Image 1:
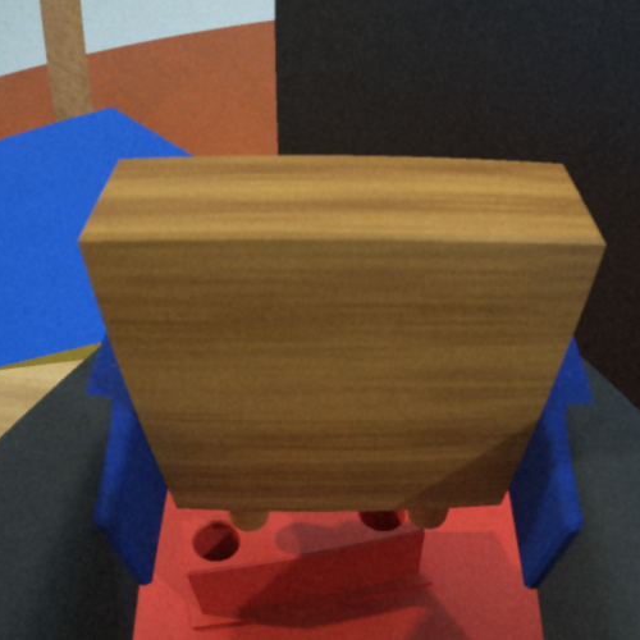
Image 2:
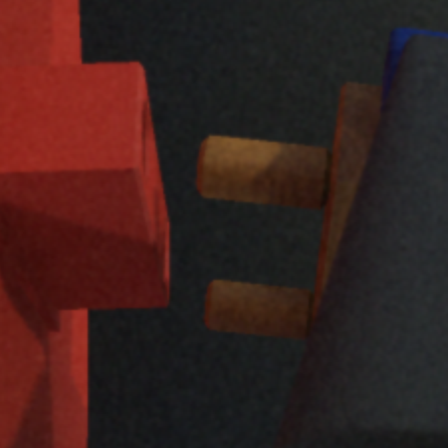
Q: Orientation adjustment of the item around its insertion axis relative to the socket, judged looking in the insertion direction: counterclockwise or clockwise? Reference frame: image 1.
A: counterclockwise

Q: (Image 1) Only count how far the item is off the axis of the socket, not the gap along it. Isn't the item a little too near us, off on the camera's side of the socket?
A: Yes

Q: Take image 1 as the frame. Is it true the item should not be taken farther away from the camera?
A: No

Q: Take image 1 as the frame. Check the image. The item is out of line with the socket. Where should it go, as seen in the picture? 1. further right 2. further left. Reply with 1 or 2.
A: 2

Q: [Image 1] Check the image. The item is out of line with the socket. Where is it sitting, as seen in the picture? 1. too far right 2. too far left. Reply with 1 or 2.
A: 1

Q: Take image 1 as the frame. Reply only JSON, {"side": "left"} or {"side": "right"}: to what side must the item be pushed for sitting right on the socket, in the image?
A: {"side": "left"}

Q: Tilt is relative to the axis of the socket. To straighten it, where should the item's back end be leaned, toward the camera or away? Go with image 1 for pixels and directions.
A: It should be leaned away from the camera.
